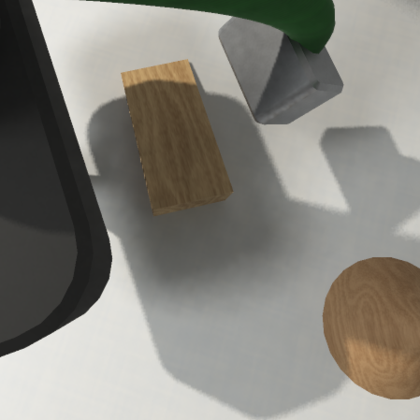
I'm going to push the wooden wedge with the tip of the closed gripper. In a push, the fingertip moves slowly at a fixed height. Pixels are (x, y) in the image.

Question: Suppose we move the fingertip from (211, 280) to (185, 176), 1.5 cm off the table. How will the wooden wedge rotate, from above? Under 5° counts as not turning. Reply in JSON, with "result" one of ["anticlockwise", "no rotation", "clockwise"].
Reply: {"result": "no rotation"}
